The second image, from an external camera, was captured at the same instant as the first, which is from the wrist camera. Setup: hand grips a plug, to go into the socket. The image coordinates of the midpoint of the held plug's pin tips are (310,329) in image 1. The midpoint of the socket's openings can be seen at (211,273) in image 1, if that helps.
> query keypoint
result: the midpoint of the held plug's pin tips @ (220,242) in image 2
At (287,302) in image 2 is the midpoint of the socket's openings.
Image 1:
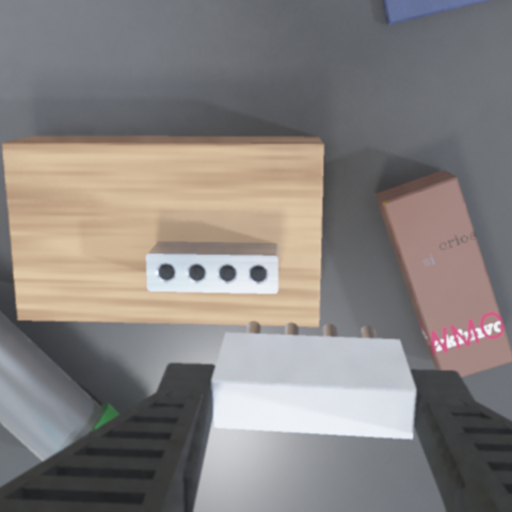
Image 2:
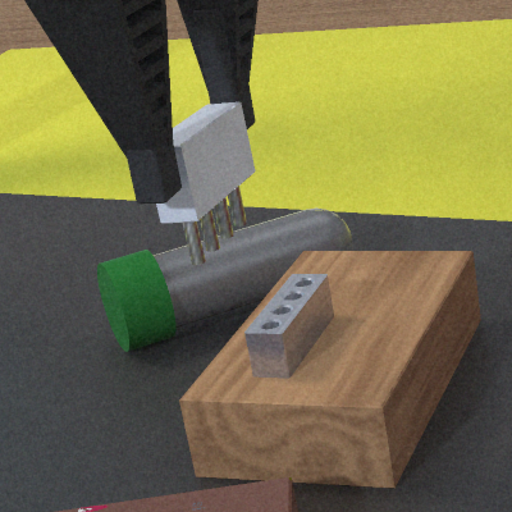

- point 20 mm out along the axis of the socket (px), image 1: (201,302)
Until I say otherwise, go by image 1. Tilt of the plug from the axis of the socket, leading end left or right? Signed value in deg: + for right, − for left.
2
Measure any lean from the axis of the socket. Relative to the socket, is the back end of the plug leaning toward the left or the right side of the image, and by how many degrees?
Toward the left side, 2 degrees
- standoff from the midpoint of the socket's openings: 2.71 cm
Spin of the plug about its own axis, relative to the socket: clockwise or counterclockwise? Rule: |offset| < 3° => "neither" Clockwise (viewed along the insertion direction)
neither
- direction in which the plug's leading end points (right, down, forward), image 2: [0.17, 0.92, 0.35]
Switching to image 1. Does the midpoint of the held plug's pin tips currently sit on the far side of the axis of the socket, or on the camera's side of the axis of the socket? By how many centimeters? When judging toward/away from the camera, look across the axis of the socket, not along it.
0.01 cm to the far side
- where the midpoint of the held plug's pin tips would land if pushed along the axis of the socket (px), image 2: (240,347)
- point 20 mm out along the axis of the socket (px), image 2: (274,229)
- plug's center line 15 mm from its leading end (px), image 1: (310,367)
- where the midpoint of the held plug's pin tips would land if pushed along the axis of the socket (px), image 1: (305,286)
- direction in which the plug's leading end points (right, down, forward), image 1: [0.10, -0.25, 0.96]
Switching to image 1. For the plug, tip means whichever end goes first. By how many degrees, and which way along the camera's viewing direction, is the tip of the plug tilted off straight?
3° toward the camera
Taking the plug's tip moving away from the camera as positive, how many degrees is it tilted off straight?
-3°
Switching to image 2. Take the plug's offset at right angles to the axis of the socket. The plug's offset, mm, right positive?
-13.2 mm
